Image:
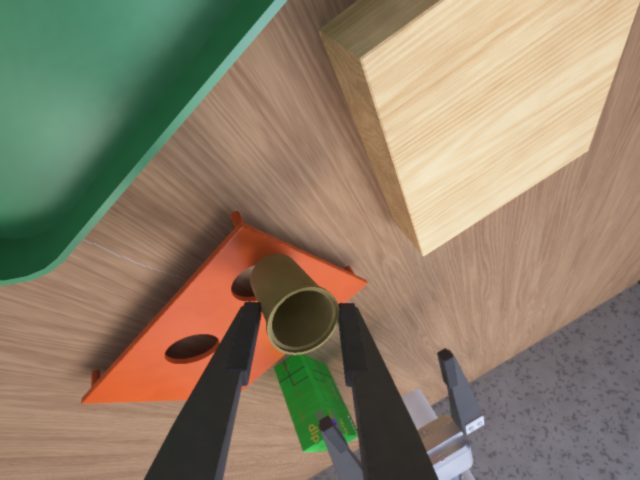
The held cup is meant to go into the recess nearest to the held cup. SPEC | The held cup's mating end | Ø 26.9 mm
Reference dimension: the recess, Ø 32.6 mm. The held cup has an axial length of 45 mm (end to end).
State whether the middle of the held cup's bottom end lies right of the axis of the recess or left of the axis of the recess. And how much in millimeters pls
Right, 8.8 mm
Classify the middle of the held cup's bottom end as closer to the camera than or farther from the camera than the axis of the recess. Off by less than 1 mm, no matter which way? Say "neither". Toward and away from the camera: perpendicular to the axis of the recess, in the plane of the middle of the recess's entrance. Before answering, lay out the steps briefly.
Tip at (275, 276), recess at (260, 283)
Gap along the axis ≈ 5.6 mm
Pushed straight in, it lands at (271, 269)
Its miss has a component of 8.3 px closer to the camera
Scale that way ≈ 1.09 px/mm
Offset = 8.3 / 1.09 = 7.6 mm
=> Closer
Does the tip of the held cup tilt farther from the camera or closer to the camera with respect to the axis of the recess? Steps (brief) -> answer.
If it were straight, the held cup would be seen about 54° from end-on
It's seen about 30° from end-on
Its tail end leans 54 - 30 = 24° closer to the camera, so its tip points farther from the camera
=> Farther
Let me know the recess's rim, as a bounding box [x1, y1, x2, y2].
[230, 262, 287, 301]
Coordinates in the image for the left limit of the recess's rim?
(232, 294)
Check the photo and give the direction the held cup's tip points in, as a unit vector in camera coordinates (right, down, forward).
[-0.37, -0.34, 0.86]
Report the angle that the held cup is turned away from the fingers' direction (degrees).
22°
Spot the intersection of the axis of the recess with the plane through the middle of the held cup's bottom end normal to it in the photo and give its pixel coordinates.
(263, 290)
